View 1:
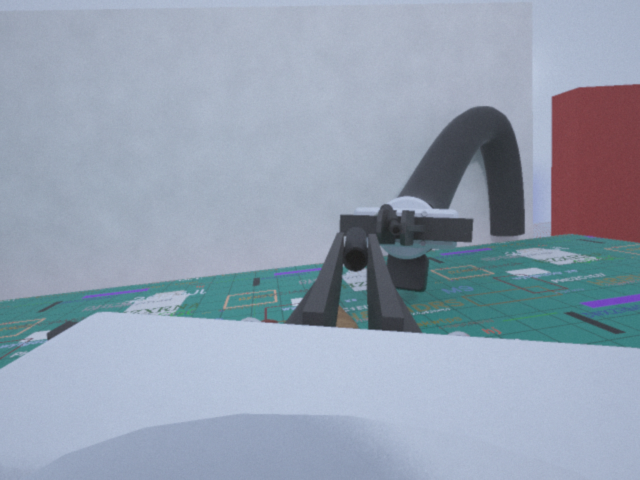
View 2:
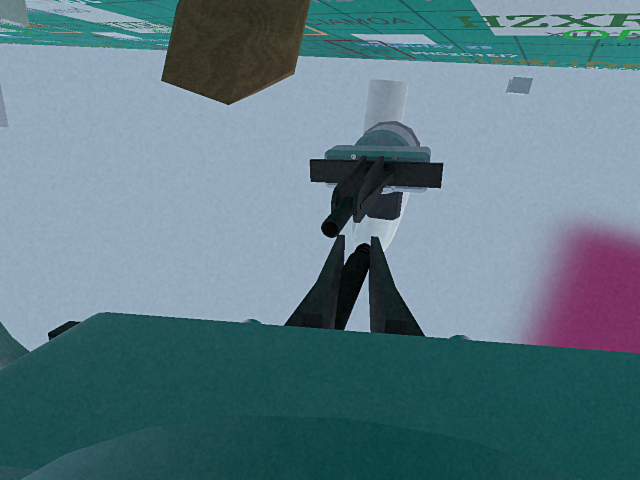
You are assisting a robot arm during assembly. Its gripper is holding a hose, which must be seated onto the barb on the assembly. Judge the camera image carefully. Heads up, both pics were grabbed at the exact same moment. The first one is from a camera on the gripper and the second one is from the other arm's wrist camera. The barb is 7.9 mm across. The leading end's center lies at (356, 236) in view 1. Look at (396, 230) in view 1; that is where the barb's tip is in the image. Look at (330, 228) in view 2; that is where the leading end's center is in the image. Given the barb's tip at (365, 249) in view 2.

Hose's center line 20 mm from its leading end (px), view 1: (355, 245)
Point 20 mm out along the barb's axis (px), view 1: (399, 237)
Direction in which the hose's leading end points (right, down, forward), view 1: [0.11, -0.22, 0.97]
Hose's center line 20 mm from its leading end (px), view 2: (340, 216)
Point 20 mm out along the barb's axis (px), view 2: (372, 233)
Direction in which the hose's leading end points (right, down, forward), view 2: [-0.30, 0.38, -0.87]
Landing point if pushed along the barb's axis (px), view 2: (318, 243)
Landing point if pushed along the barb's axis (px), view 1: (356, 229)
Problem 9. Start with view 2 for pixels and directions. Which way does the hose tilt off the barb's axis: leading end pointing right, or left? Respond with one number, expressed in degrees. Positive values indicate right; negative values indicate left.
0
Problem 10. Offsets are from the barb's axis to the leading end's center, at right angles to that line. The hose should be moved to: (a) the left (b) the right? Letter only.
b
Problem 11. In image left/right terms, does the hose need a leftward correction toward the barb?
No
